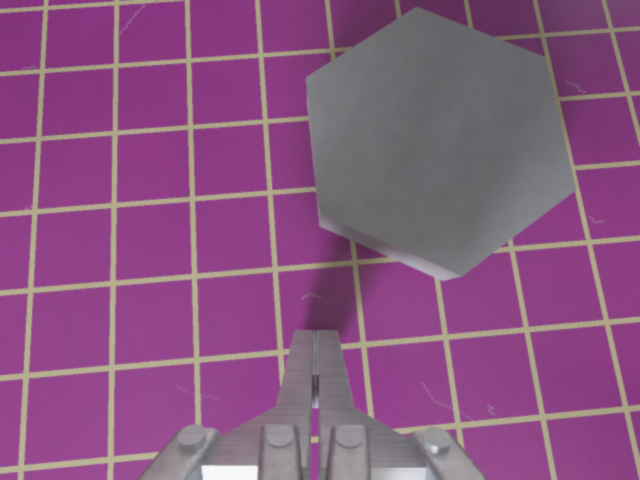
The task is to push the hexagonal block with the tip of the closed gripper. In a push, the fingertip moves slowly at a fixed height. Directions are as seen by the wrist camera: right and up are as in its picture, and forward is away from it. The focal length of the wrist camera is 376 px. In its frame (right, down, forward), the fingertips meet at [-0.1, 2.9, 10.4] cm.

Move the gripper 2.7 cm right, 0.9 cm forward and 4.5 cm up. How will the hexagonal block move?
It slides along with almost no turn.

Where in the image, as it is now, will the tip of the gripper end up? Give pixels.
[406, 186]
